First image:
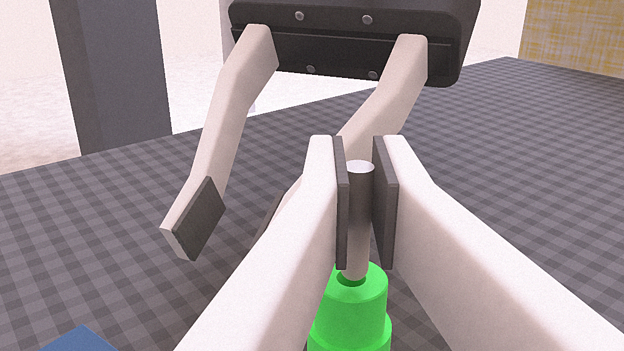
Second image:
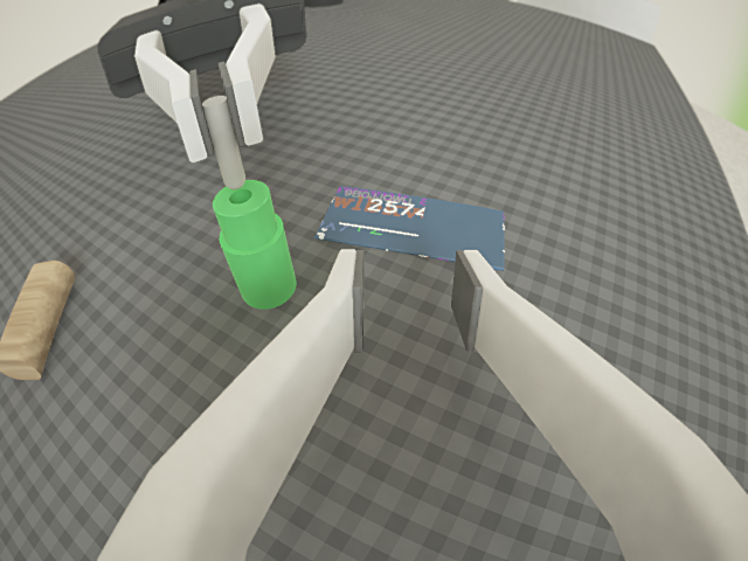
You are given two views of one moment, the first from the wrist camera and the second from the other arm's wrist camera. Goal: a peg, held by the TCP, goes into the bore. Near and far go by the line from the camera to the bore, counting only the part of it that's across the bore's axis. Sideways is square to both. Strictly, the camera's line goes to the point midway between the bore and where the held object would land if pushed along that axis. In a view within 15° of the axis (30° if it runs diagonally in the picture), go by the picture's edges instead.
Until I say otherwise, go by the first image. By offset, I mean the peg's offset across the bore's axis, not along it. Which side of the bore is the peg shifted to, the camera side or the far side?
The camera side, 2.7 mm.

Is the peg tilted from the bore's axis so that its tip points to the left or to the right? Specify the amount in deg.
0°
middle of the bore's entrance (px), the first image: (351,277)
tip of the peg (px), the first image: (353,277)
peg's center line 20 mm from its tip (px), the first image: (356,209)
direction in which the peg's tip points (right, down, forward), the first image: [0.00, 0.90, 0.43]
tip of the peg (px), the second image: (237,187)
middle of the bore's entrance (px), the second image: (240,196)
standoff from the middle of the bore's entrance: 2.1 mm
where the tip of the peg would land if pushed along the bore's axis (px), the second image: (238,192)
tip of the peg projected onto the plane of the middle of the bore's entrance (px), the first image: (353,284)
